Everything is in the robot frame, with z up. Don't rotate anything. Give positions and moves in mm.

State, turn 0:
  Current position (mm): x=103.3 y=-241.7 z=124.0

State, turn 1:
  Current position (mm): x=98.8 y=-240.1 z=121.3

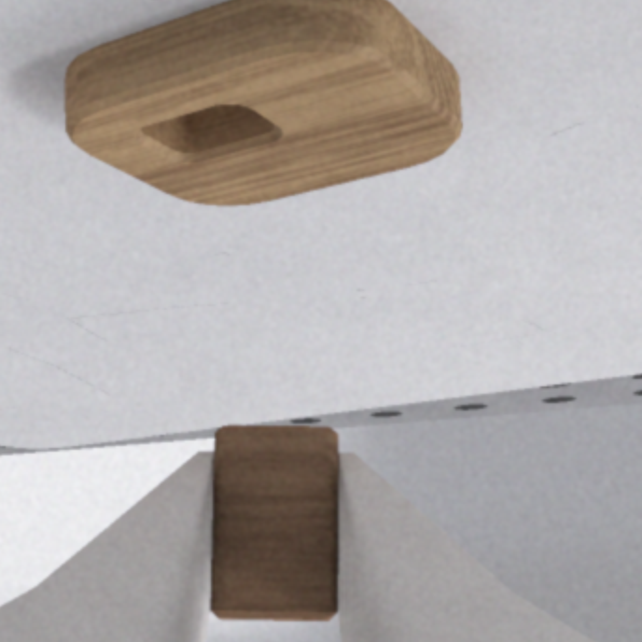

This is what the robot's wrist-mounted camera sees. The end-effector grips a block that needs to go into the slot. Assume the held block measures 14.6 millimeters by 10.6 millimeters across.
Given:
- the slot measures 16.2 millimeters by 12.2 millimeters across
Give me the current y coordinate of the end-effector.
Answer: -240.1 mm

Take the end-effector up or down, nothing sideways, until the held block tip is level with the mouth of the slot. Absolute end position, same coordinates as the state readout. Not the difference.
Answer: x=98.8 y=-240.1 z=79.3
